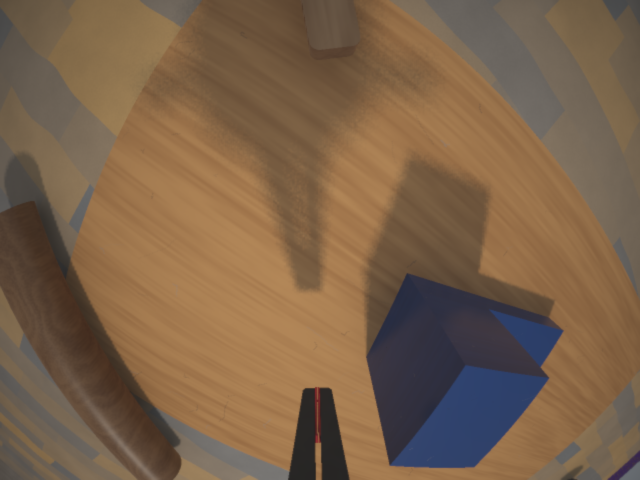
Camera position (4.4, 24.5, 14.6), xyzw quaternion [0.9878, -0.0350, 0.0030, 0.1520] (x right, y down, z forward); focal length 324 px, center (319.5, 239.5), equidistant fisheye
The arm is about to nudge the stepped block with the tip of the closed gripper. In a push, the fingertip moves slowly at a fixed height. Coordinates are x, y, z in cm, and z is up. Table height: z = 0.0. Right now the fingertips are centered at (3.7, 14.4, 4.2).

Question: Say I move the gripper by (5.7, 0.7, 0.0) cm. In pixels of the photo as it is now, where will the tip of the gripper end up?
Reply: (446, 364)

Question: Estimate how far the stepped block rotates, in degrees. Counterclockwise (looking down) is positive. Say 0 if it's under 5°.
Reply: -8

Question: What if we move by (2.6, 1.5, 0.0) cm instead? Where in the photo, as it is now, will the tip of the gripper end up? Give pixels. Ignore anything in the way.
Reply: (378, 359)

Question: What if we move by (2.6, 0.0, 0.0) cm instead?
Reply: (377, 385)

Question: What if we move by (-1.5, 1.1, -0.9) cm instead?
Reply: (281, 360)

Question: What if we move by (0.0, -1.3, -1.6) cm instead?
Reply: (318, 387)
